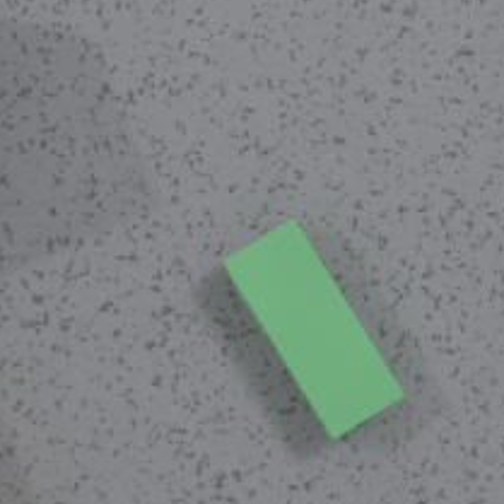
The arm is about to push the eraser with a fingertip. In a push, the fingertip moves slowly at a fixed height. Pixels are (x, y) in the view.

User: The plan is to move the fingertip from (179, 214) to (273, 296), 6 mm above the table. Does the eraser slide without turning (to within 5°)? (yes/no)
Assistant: yes
